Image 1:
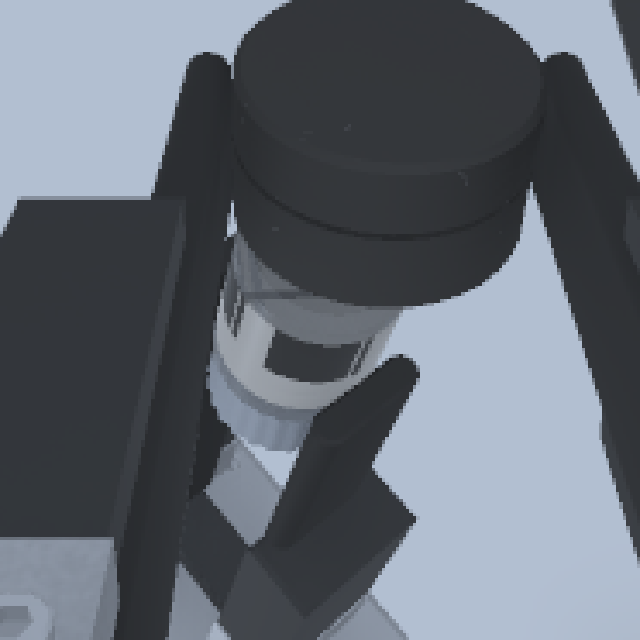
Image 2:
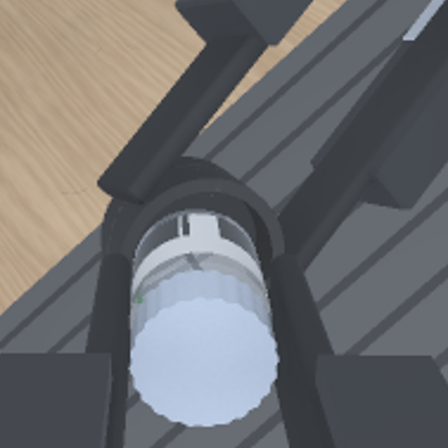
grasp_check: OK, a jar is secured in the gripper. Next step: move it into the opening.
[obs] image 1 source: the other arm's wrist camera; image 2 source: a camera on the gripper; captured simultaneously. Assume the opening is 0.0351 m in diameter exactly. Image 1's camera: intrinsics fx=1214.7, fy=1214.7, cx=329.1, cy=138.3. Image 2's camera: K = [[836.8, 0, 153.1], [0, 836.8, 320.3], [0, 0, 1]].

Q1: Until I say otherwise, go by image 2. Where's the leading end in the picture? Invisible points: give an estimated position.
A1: (195, 265)

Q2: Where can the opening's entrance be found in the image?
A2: (203, 263)

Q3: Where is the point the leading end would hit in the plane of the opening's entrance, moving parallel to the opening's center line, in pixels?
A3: (182, 250)

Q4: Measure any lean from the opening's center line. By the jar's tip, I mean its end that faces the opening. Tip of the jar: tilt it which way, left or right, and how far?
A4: 15° to the left

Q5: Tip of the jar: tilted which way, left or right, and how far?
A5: 15° to the right

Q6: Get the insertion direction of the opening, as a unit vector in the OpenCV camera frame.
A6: [-0.24, -0.40, 0.89]

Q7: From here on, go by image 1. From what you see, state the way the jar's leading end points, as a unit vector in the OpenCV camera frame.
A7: [0.19, -0.60, -0.77]

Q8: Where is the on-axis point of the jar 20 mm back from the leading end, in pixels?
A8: (306, 312)

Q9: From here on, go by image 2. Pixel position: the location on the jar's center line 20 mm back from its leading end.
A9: (198, 303)

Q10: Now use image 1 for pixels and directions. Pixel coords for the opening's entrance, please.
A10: (377, 201)

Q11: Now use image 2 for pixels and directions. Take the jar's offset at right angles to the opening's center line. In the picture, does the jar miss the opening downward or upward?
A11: It misses upward in the picture.

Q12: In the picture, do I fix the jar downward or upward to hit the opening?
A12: Fix it downward in the picture.

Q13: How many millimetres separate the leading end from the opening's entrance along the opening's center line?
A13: 10 mm

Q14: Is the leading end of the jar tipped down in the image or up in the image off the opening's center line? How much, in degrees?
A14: 2 degrees up

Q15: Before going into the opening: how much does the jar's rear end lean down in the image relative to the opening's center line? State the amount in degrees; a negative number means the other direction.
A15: +2

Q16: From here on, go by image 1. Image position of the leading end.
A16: (329, 245)

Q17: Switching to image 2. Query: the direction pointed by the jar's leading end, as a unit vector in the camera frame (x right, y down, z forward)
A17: [0.01, -0.45, 0.89]

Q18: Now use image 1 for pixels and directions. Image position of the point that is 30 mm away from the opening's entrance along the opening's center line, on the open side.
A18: (364, 340)

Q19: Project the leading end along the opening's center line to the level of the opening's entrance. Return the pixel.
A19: (333, 193)

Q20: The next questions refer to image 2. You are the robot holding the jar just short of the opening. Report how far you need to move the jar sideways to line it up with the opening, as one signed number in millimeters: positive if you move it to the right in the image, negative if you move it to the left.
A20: +5 mm

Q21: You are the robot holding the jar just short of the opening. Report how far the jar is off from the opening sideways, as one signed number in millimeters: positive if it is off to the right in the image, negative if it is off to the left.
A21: -5 mm

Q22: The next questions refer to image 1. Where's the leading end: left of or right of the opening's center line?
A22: Left
